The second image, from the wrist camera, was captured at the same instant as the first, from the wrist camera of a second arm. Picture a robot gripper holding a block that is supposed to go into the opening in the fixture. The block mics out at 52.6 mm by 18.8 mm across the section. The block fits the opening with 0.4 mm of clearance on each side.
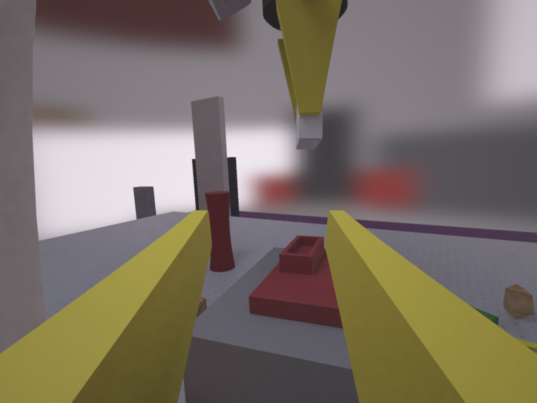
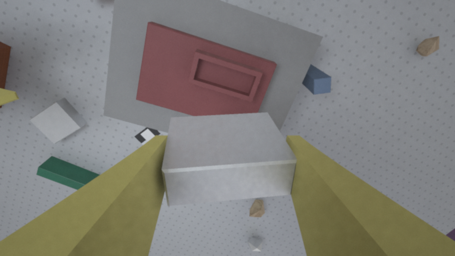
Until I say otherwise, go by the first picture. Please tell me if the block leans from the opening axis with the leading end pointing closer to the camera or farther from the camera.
Closer
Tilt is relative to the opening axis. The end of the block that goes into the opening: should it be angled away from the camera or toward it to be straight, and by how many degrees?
Away from the camera, 7.5°
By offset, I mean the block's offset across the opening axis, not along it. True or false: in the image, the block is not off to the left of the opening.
True
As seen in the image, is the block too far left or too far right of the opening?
Too far right
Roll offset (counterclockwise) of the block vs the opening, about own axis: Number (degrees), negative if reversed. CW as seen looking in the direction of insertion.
17.4
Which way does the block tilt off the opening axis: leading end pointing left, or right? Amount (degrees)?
2.4° left
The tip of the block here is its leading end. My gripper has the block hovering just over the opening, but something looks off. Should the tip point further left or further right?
Further right.
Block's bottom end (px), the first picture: (307, 145)
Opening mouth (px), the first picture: (303, 244)
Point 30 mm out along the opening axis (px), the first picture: (302, 213)
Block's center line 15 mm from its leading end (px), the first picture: (308, 128)
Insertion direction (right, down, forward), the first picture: [0.04, 0.99, 0.15]
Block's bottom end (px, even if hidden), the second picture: (220, 129)
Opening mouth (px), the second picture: (224, 78)
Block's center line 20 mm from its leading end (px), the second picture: (224, 148)
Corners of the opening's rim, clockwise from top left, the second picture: (198, 58), (256, 76), (249, 96), (193, 79)
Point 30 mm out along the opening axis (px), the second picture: (224, 87)
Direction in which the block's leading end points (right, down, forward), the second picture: [-0.13, -0.48, 0.87]
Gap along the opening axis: 92.7 mm
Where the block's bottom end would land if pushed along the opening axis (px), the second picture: (223, 84)
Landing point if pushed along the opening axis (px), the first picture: (309, 244)
